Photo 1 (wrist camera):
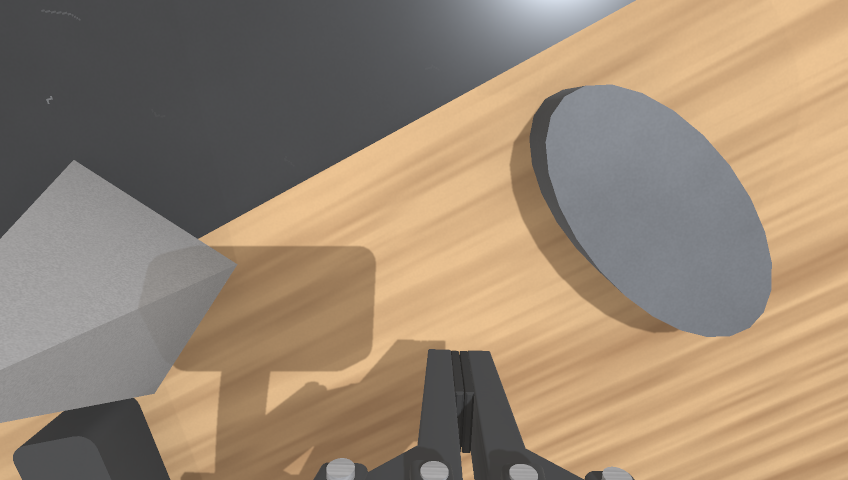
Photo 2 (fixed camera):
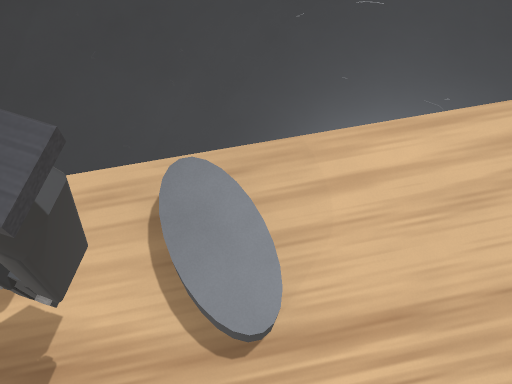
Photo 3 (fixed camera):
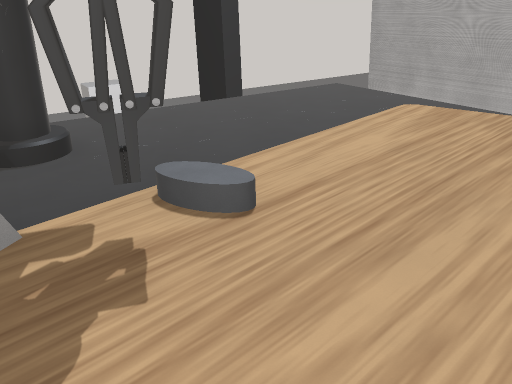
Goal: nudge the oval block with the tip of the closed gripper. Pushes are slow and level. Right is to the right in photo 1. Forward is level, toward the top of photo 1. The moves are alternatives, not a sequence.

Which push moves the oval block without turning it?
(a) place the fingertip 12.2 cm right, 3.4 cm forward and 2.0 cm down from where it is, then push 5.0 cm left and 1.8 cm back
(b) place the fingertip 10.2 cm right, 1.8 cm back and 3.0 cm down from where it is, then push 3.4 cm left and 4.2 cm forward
(b)

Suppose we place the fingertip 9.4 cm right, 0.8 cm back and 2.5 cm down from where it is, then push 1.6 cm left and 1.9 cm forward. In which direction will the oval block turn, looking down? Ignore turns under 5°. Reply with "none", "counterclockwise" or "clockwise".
none

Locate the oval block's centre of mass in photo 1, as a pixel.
[645, 211]

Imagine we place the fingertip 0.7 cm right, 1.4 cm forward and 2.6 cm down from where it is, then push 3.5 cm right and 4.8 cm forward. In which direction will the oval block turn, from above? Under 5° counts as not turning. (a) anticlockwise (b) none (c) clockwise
c

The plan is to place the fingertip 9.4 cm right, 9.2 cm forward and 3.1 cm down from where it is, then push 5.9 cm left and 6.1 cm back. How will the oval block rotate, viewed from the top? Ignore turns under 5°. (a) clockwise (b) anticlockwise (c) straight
b

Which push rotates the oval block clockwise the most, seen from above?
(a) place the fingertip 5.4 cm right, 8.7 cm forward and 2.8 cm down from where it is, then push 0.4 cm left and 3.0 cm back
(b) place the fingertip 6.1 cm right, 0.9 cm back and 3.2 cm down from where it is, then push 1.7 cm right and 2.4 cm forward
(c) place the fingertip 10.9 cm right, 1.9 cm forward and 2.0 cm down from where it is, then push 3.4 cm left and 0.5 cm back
(c)

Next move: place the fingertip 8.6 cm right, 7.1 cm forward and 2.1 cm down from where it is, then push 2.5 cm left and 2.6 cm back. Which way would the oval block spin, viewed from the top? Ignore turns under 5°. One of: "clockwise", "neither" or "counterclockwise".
neither

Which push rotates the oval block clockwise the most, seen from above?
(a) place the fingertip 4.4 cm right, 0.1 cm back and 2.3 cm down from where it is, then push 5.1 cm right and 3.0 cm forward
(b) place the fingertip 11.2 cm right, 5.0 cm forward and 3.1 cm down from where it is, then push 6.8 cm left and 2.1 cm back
(b)
